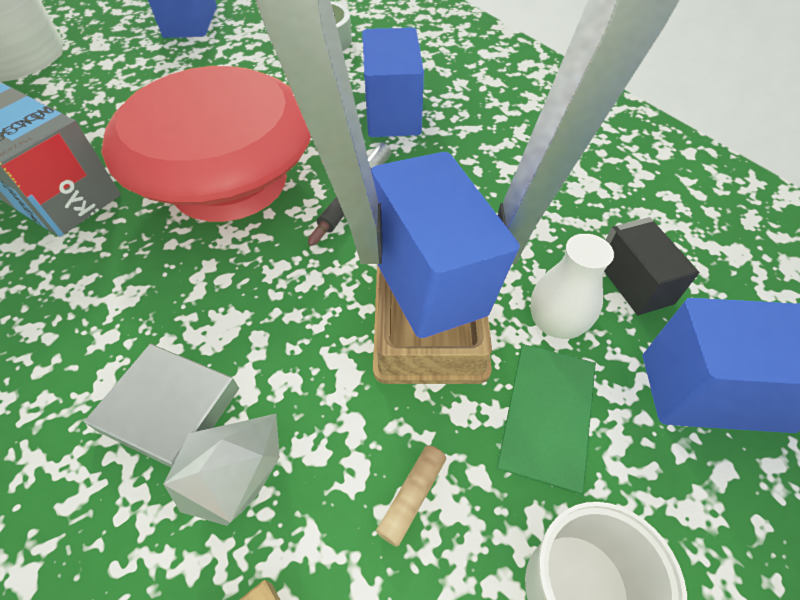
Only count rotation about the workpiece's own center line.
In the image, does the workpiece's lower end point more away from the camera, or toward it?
away
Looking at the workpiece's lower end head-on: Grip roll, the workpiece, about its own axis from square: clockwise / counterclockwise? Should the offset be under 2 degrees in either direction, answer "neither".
clockwise
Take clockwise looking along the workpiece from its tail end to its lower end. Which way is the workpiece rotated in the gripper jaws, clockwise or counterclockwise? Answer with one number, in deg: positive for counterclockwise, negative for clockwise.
25
